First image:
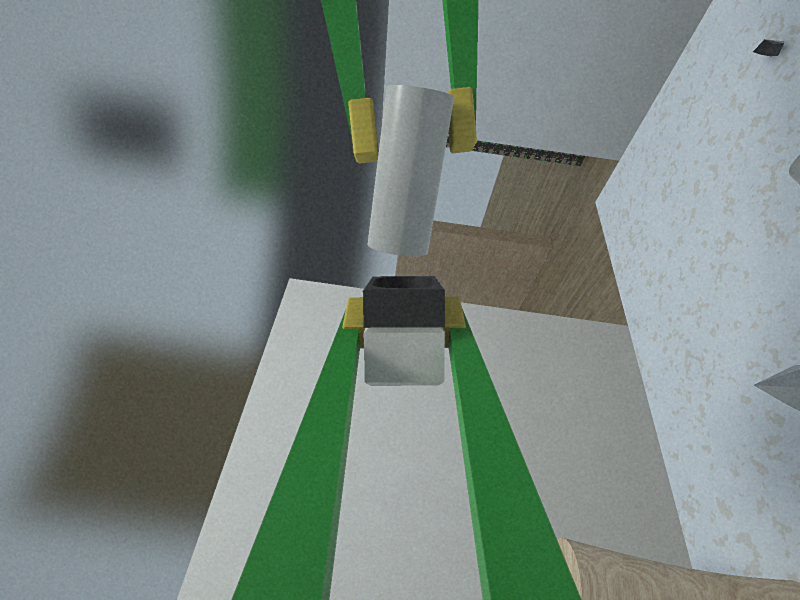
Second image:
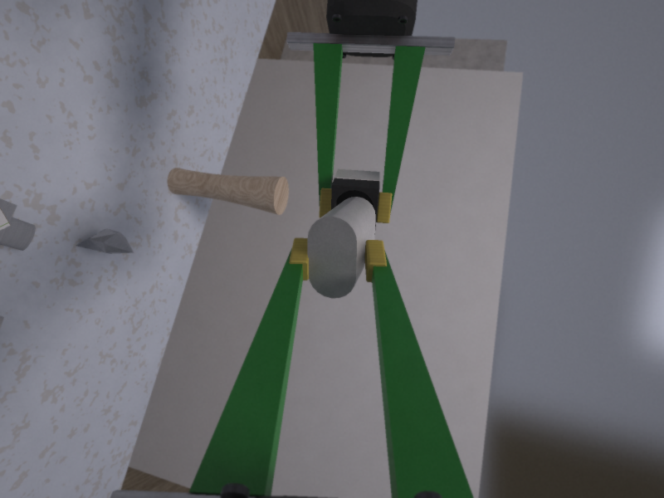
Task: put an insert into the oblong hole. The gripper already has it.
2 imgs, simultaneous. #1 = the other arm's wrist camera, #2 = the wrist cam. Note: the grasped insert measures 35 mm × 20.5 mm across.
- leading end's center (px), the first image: (397, 243)
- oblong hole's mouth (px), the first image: (403, 281)
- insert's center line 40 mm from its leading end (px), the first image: (414, 121)
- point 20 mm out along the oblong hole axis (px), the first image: (403, 225)
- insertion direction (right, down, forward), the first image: [0.01, 0.99, 0.16]
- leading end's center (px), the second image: (355, 229)
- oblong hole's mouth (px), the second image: (353, 220)
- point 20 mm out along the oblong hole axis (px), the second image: (350, 236)
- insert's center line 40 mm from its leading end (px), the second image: (336, 252)
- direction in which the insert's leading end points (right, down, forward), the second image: [0.27, -0.30, 0.92]
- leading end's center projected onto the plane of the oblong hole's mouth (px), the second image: (357, 219)
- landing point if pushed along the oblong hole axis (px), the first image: (397, 282)
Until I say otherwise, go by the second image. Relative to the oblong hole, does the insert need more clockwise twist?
Yes.
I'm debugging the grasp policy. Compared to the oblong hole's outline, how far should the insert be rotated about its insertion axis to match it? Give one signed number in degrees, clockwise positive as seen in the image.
3°
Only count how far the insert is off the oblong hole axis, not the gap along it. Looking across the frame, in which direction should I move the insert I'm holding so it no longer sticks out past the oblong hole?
To the left.
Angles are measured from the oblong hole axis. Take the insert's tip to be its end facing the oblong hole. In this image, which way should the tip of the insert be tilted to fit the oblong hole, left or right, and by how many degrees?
Left, 10 degrees
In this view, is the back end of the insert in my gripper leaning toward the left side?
Yes
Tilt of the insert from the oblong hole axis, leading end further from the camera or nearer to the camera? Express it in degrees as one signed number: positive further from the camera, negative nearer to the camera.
10
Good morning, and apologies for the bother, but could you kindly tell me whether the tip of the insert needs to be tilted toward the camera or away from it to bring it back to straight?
Toward
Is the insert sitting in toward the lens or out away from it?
in
